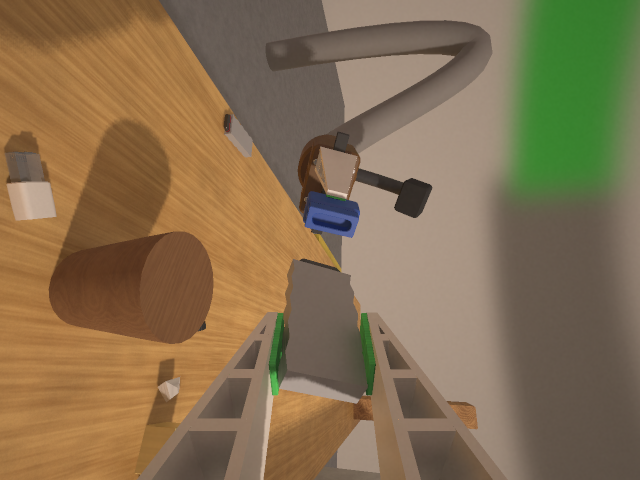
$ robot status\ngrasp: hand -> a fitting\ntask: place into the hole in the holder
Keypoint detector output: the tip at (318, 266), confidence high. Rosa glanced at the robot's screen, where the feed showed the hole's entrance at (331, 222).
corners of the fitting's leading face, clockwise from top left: (301, 257), (338, 268), (335, 275), (298, 265)
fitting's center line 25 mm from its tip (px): (320, 303)
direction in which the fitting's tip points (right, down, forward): [-0.04, -0.50, 0.86]
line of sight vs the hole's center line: 26 deg
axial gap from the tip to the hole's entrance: 64 mm
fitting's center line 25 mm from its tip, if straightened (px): (317, 302)
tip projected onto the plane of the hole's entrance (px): (319, 209)
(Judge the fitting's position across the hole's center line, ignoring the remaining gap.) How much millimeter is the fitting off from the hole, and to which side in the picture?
7 mm to the left
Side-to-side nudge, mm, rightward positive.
7 mm
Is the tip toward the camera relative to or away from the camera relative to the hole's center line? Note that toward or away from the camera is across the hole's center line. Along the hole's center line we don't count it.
toward
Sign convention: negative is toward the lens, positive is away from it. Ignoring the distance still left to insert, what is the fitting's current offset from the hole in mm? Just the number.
-9
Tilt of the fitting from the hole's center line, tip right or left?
left
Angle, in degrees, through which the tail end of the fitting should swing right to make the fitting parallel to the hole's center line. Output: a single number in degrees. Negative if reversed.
-2
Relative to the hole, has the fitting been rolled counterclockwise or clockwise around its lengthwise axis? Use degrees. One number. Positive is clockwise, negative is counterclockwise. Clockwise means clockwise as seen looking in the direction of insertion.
5
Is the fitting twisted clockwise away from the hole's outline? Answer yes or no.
Yes
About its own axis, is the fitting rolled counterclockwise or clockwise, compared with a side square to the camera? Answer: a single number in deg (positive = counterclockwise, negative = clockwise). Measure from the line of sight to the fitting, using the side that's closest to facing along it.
-22
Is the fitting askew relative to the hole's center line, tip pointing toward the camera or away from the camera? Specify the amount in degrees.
1 deg toward
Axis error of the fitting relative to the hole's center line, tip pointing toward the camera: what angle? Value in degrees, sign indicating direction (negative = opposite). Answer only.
1
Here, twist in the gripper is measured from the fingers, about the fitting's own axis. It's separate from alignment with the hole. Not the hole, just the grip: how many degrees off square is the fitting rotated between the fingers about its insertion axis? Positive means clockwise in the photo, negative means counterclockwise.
20°
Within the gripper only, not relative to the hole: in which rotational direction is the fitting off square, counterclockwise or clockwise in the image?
Clockwise
